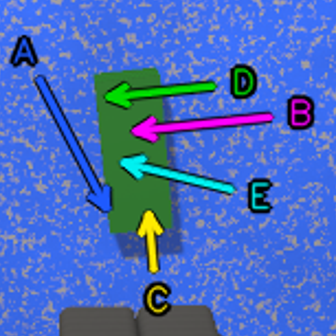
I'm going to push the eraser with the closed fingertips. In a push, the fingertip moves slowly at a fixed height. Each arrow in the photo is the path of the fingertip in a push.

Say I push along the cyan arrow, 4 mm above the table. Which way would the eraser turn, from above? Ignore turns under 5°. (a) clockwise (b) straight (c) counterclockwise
a
